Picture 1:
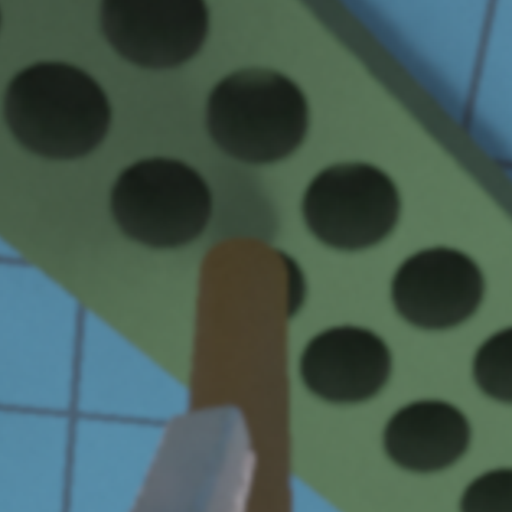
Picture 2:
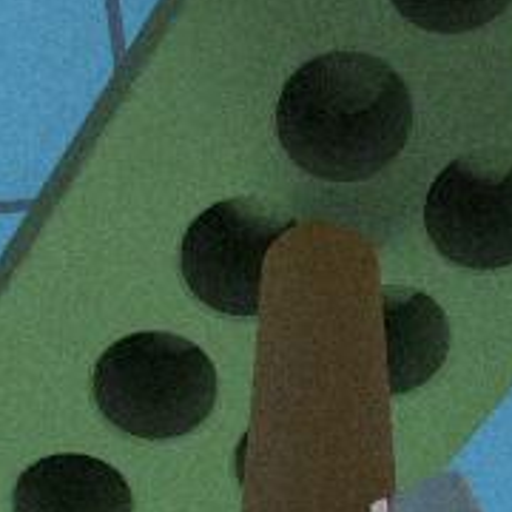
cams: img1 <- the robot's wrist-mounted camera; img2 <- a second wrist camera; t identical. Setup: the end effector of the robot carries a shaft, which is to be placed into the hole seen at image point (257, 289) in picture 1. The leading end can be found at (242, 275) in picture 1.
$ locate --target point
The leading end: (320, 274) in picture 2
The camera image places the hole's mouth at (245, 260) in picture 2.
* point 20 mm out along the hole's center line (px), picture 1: (255, 344)
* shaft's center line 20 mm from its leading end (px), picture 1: (240, 340)
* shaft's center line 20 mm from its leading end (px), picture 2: (320, 355)
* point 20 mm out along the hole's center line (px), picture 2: (246, 329)
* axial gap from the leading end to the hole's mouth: 14 mm
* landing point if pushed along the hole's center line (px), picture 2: (315, 231)
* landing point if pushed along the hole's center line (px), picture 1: (245, 240)
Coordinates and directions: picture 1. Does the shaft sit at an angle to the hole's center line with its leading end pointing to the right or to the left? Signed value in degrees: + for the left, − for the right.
+1
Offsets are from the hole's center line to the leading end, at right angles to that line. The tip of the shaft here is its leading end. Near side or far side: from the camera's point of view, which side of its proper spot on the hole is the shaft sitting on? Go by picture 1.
Near side
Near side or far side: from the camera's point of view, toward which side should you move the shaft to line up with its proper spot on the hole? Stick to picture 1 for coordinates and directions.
Far side
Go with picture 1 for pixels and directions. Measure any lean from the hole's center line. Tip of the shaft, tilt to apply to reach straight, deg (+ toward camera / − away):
-3°
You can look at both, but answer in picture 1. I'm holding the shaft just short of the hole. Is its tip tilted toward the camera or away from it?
Toward the camera.
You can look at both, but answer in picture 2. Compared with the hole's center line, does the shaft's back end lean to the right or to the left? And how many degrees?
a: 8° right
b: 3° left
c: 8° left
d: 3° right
b
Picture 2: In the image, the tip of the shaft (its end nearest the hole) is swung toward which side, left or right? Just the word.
right
